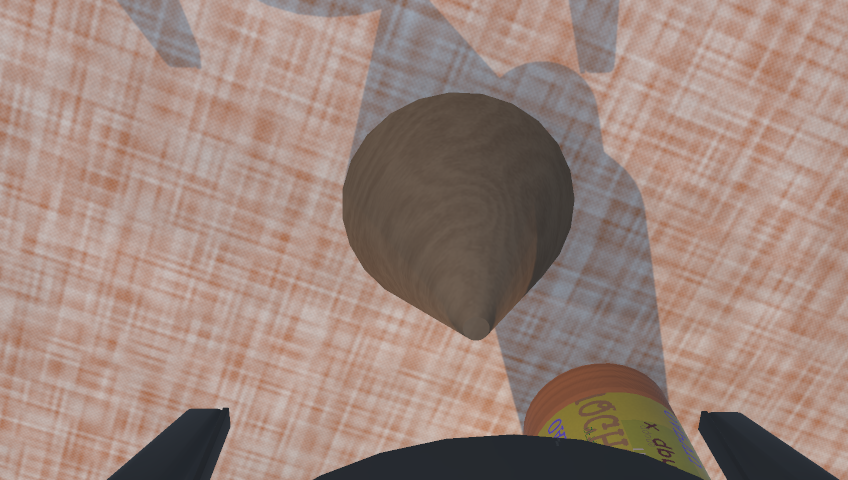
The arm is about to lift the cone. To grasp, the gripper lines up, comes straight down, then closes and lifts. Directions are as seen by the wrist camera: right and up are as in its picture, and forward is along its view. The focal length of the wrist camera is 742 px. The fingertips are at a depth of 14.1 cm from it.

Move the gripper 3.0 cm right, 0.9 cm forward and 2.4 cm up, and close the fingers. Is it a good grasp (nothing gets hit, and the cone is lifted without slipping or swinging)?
Yes.
